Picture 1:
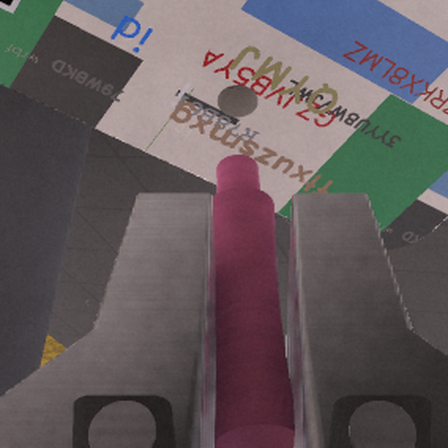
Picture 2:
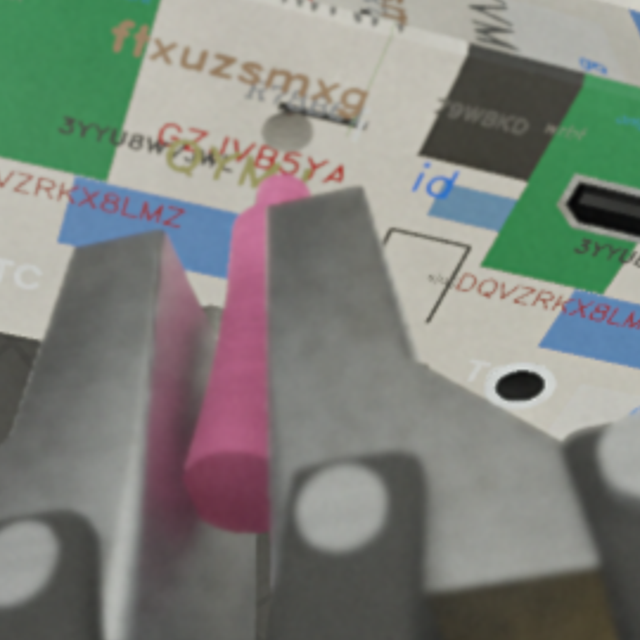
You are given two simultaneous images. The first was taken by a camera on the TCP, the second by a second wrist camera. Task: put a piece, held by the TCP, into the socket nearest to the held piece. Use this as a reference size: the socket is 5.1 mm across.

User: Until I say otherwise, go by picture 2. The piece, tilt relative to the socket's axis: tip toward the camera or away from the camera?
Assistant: away

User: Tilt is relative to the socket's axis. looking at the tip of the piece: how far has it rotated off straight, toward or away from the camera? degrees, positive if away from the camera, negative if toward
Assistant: +6°

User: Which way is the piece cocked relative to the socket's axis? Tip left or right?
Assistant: right

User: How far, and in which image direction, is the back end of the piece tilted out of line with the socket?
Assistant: 5° to the left

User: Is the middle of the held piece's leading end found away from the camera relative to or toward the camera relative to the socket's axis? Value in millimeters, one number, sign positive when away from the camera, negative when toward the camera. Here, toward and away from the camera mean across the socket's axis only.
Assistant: -1.4

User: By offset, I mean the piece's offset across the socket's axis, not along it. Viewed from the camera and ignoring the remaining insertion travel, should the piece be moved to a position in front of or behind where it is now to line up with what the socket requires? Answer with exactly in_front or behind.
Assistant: behind

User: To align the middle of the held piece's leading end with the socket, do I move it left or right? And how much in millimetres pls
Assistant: right, 0.4 mm
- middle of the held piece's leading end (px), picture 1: [237, 167]
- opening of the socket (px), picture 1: [237, 101]
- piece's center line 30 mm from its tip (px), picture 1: [255, 421]
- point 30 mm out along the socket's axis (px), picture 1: [235, 293]
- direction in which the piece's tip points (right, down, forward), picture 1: [-0.07, -0.69, 0.72]
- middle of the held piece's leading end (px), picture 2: [284, 195]
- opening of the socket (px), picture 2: [287, 132]
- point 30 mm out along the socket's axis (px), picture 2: [291, 385]
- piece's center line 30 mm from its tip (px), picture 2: [243, 468]
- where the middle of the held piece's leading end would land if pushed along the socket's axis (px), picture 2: [283, 120]
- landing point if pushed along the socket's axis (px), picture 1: [237, 110]

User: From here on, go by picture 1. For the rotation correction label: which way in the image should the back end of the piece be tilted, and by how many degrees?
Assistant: Left, 4°

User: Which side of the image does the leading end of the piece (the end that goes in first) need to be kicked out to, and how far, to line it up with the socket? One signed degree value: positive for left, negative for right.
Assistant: -4°
